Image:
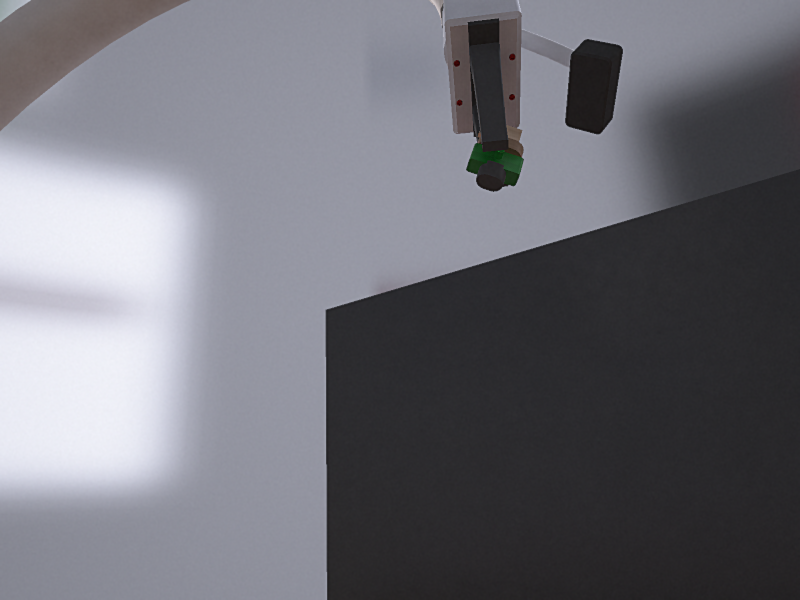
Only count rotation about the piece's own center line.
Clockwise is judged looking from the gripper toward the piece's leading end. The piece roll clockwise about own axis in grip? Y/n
no
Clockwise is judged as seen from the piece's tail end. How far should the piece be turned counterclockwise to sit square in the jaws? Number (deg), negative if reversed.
-17
